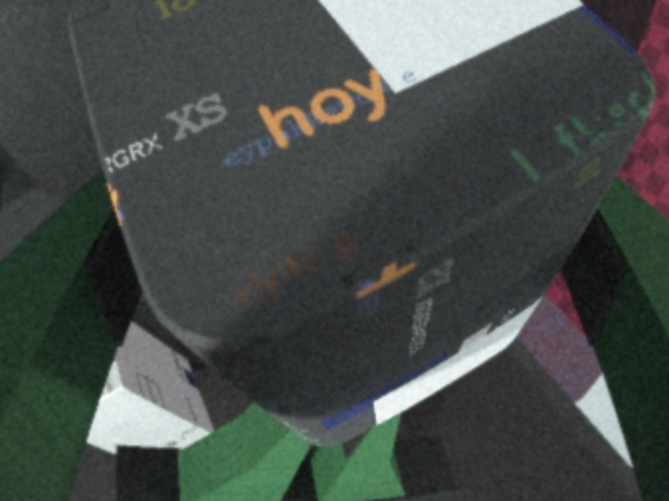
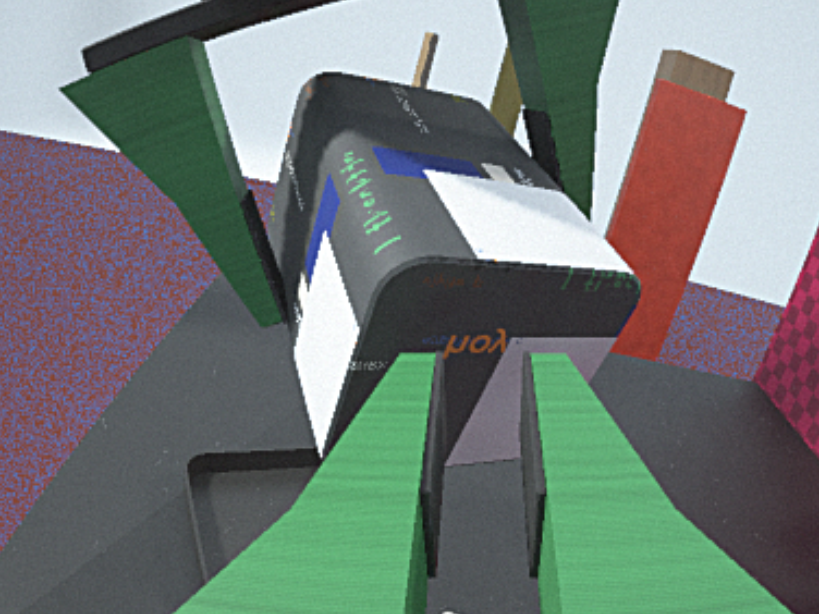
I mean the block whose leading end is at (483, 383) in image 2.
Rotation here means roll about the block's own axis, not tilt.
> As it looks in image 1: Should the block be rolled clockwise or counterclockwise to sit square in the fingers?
Clockwise
